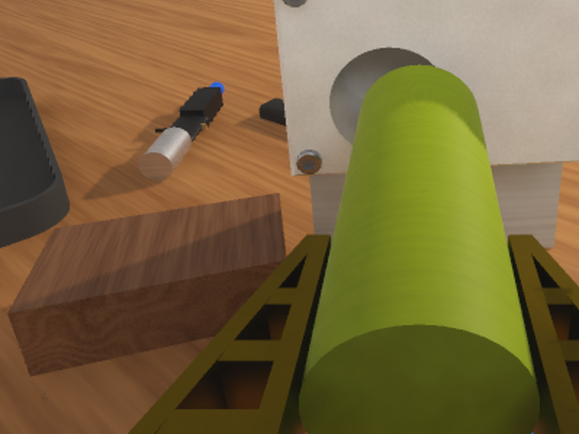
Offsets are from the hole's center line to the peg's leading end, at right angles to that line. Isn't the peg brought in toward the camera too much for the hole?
No
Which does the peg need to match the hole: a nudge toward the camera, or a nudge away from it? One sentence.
It needs a nudge toward the camera.
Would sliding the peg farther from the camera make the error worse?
Yes
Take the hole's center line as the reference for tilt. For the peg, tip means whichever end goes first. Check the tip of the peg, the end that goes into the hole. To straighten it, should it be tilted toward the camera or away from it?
Away from it
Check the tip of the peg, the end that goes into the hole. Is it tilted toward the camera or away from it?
Toward the camera
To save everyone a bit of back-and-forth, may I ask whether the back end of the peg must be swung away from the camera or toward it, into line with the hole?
Toward
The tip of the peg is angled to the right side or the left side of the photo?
It is angled to the right side.
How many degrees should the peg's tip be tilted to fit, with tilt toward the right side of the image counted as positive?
-5°
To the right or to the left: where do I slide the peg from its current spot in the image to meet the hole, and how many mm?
To the left, 7 mm
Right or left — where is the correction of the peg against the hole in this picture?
Left
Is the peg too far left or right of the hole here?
right
